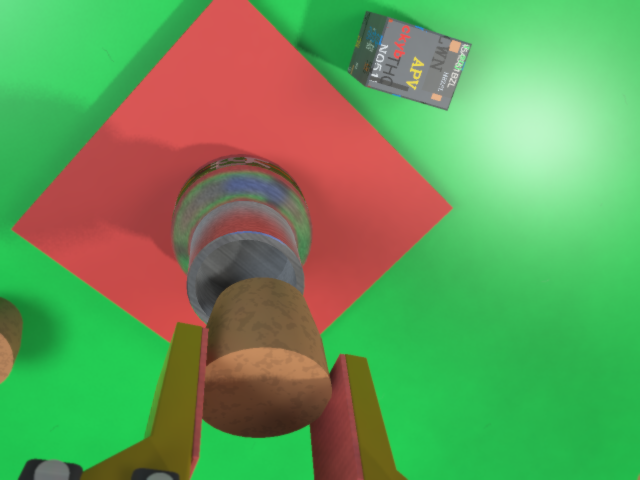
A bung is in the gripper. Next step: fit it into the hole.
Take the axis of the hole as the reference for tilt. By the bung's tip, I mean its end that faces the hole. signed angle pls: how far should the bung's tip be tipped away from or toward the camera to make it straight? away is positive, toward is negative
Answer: +15°
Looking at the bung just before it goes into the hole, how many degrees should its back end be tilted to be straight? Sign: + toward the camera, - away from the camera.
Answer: +15°
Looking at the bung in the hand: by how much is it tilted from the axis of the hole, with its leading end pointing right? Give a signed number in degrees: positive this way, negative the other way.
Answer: 3
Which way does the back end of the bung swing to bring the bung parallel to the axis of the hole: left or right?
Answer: Right
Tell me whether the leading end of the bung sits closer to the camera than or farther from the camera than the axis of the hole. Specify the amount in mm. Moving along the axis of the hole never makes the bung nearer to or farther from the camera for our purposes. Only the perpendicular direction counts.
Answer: 6 mm closer
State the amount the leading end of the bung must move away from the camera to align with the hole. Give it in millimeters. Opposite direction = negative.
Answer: 6
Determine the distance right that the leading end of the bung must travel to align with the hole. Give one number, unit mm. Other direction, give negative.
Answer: -3
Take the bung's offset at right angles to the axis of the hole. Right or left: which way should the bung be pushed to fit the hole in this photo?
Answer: It should be pushed to the left.
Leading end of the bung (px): [260, 312]
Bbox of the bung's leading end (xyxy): [213, 277, 307, 344]
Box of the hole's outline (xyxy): [195, 239, 296, 330]
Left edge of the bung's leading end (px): [213, 315]
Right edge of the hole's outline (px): [296, 281]
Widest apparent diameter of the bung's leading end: 94 px
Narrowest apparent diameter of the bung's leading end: 67 px
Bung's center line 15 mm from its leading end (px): [261, 362]
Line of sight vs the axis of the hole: 26 degrees
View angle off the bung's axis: 44 degrees
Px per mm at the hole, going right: 3.7
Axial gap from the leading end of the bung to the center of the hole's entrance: 27 mm
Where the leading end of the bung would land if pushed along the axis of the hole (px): [255, 264]
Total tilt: 16 degrees
